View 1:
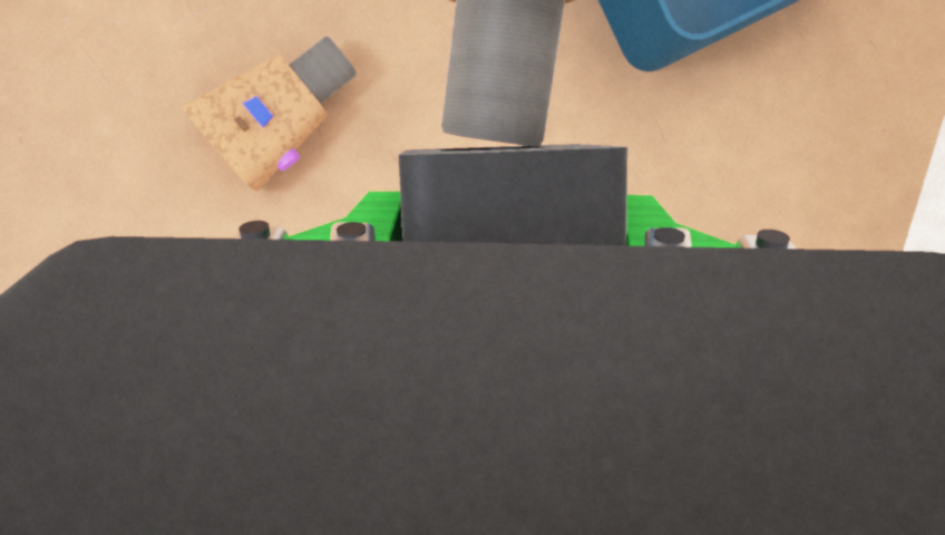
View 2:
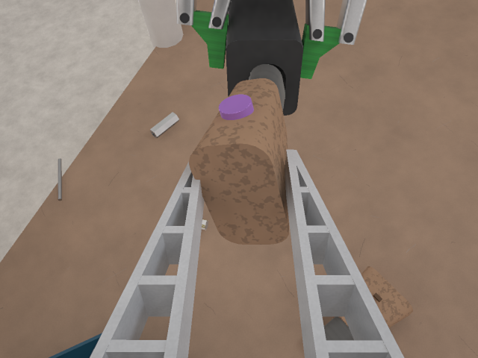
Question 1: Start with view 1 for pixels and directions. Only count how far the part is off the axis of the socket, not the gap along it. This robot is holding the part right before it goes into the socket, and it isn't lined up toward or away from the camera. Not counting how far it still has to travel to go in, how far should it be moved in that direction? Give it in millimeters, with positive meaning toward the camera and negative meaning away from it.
-2.4 mm
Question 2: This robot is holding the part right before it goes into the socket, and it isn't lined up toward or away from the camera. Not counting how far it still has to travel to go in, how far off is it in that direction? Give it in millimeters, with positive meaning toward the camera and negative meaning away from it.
+2.4 mm
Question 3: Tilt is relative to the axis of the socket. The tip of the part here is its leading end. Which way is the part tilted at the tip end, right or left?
Left
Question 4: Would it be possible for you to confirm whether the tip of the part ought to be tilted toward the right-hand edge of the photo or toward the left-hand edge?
It ought to be tilted toward the right-hand edge.
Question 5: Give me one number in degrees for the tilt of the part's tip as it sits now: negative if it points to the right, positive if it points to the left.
+9°
